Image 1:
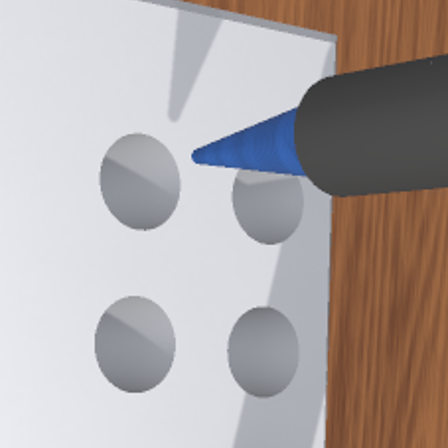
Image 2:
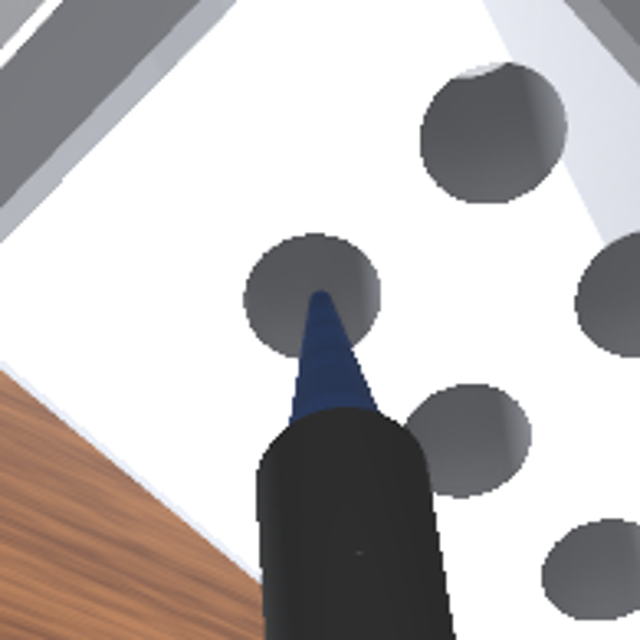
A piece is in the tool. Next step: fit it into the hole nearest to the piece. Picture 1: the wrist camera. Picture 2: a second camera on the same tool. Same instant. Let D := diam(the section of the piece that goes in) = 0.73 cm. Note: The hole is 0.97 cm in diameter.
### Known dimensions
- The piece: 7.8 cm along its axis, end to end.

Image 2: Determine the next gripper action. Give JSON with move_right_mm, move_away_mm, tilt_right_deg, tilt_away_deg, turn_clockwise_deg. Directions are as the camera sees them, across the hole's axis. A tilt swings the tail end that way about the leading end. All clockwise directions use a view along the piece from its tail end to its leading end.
{"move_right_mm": -0.5, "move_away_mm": 3.2, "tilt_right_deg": -1, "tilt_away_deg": -1, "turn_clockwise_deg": 0}
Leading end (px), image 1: [197, 156]
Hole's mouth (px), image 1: [140, 181]
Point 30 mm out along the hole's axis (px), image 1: [338, 145]
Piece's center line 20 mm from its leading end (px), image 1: [332, 137]
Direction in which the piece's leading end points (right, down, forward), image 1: [-0.59, -0.03, 0.81]
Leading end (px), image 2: [320, 300]
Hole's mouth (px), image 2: [312, 298]
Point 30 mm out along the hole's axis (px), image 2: [328, 549]
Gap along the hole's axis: 6 mm
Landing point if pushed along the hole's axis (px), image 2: [317, 254]
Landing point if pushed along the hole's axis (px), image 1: [161, 163]
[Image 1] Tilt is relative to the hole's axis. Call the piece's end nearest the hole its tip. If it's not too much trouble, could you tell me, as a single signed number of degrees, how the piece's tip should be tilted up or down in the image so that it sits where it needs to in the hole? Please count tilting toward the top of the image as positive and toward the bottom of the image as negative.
-1.9°
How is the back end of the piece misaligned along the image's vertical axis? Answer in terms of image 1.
Tilted down
